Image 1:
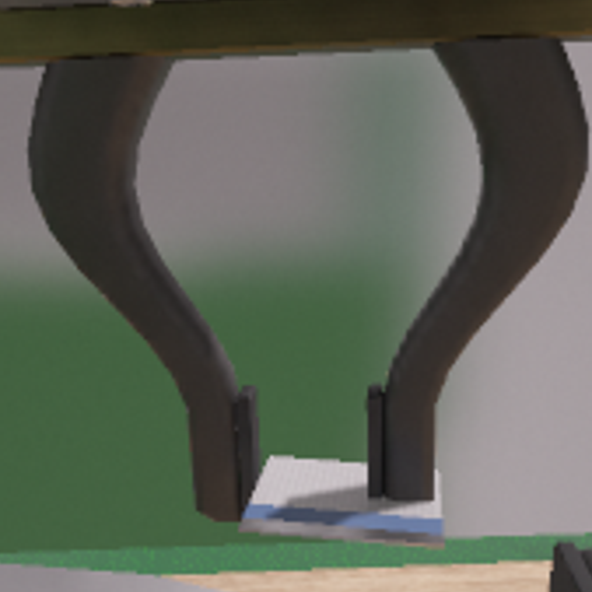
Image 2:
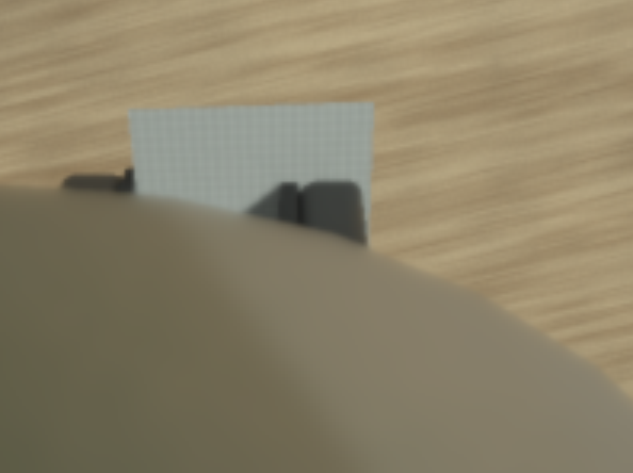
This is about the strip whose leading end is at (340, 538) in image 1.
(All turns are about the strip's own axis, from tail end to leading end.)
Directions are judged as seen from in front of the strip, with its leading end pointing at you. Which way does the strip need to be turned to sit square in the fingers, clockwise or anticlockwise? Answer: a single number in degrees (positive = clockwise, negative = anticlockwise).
-5

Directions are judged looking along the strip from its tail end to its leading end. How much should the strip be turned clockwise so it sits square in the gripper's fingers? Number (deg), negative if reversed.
5

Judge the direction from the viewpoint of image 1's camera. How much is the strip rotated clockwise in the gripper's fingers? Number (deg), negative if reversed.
5
